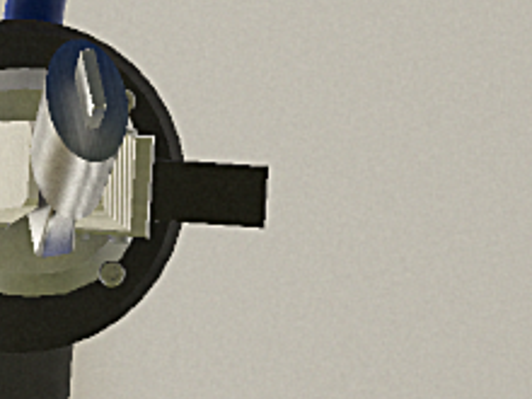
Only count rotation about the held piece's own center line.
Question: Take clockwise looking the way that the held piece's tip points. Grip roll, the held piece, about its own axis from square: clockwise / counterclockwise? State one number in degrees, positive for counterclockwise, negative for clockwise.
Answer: -14

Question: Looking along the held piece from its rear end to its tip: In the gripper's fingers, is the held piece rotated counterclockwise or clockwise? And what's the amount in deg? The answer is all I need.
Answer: 14° clockwise

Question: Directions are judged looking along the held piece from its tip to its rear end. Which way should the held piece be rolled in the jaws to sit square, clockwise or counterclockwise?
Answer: Clockwise

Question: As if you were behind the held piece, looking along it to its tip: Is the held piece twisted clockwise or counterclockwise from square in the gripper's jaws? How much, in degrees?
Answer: 14° clockwise
